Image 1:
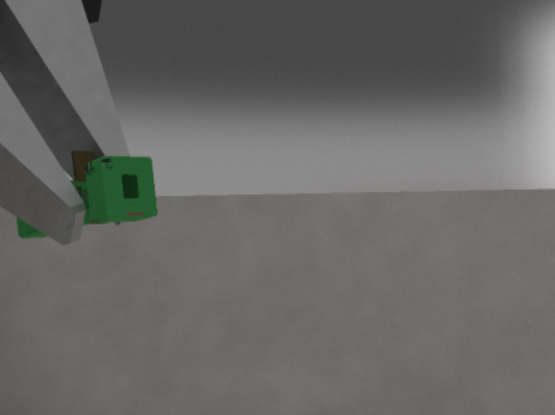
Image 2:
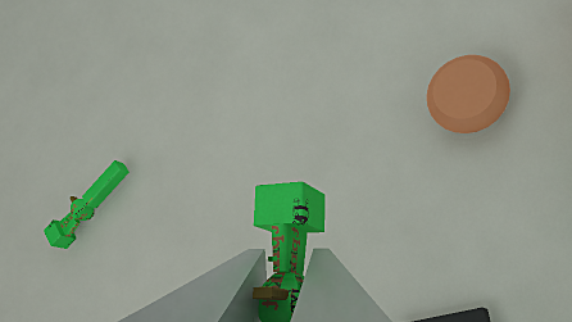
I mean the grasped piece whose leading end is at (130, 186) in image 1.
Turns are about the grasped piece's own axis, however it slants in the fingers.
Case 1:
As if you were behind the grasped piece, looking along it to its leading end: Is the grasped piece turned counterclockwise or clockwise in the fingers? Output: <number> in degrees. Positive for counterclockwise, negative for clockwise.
18

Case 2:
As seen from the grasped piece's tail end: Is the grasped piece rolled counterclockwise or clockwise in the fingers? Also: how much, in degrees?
counterclockwise, 18°

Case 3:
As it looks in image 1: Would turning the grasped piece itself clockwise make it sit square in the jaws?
no

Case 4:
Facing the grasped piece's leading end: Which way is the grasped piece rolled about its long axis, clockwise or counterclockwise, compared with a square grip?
clockwise
